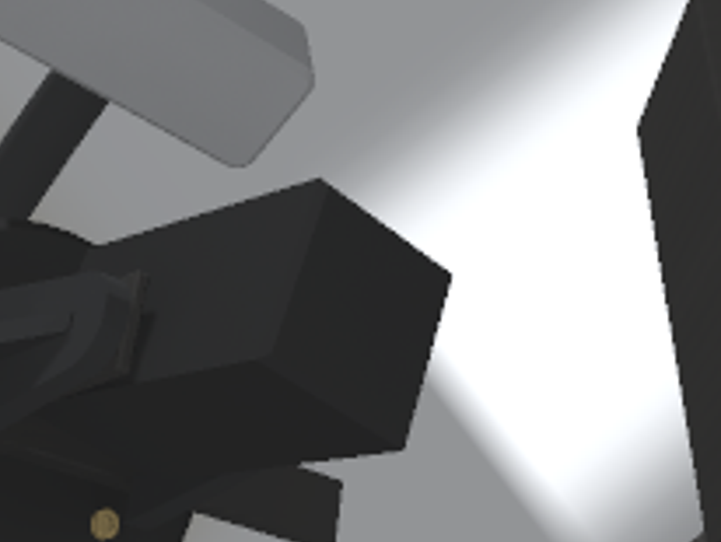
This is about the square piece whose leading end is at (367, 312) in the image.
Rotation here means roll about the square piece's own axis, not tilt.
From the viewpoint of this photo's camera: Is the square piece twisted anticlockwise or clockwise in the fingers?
Clockwise
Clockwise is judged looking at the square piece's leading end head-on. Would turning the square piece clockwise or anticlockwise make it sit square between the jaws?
Anticlockwise
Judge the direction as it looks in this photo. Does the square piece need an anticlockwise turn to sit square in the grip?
Yes
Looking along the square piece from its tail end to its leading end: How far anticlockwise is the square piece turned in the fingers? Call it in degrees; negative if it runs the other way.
+9
